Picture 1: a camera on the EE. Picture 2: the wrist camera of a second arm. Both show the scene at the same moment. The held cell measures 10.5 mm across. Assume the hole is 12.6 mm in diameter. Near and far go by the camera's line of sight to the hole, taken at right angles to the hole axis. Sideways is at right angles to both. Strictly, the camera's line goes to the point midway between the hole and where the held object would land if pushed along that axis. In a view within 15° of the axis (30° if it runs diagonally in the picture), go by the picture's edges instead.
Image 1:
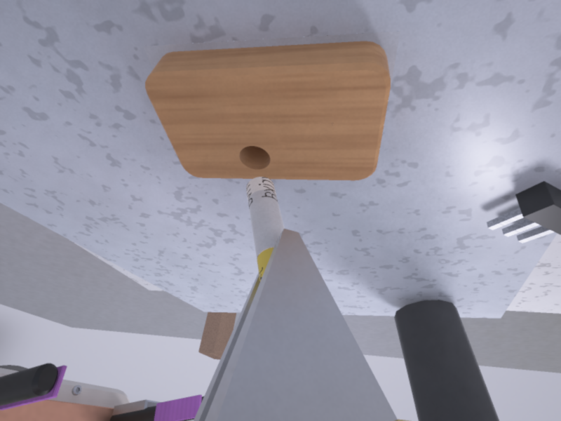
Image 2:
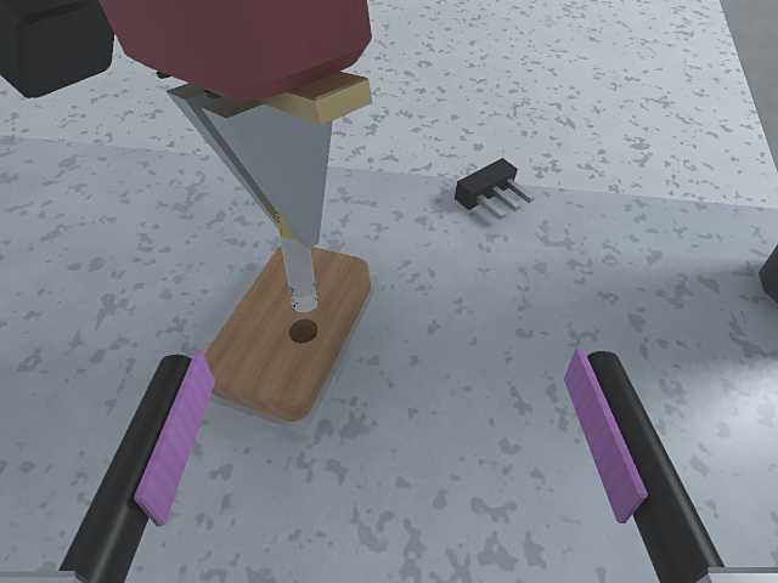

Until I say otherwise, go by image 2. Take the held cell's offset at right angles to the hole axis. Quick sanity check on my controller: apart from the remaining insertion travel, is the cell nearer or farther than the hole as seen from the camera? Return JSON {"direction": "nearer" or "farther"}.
{"direction": "farther"}
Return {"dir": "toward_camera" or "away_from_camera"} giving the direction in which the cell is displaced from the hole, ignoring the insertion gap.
{"dir": "away_from_camera"}
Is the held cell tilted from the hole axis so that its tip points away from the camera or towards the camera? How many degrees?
towards, 17 deg
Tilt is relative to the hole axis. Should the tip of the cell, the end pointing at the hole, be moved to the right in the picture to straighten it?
Yes
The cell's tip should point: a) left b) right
b
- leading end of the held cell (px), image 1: [259, 187]
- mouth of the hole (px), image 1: [254, 158]
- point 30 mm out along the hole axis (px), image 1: [239, 218]
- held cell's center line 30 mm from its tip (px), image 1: [272, 250]
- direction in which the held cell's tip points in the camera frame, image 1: [-0.17, -0.70, 0.69]
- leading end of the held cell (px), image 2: [305, 305]
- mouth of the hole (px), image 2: [303, 330]
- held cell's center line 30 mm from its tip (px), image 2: [294, 239]
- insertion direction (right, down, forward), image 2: [0.06, 0.61, 0.79]
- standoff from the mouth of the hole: 14 mm
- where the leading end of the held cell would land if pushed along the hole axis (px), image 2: [311, 324]
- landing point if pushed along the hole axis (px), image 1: [265, 161]
